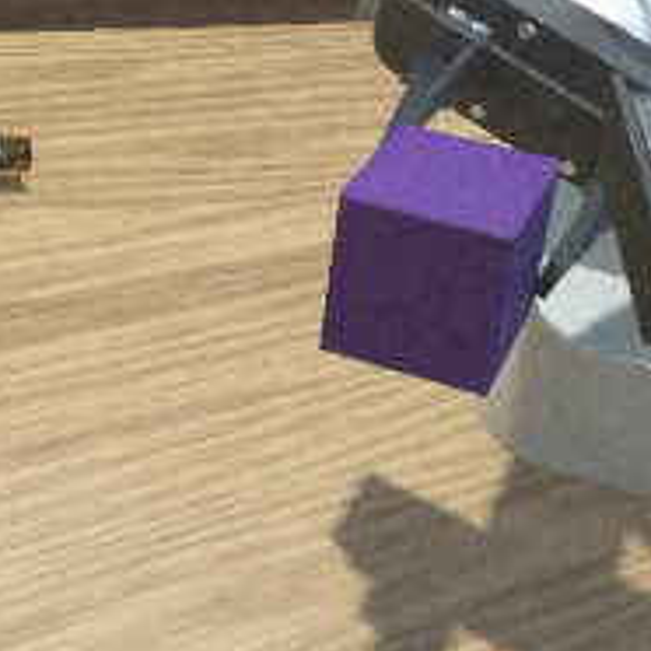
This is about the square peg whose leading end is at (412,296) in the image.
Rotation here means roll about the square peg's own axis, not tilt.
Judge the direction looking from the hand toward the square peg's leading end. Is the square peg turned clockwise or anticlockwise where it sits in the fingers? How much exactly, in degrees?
clockwise, 20 degrees

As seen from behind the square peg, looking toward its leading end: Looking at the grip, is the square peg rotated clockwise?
yes

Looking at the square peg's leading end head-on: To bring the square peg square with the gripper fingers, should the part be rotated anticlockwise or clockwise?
clockwise

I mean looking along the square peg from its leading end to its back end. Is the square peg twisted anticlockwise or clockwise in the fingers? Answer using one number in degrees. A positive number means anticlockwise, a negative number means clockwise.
20
